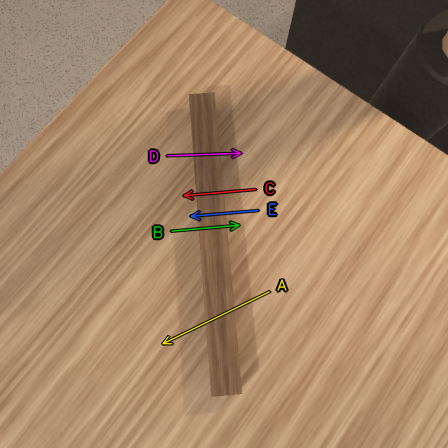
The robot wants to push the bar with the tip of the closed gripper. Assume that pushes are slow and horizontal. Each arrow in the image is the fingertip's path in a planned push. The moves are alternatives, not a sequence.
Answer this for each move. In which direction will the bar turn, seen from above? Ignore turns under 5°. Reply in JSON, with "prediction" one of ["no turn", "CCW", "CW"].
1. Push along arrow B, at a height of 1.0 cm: {"prediction": "CW"}
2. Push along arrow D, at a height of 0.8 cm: {"prediction": "CW"}
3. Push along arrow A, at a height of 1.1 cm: {"prediction": "CW"}
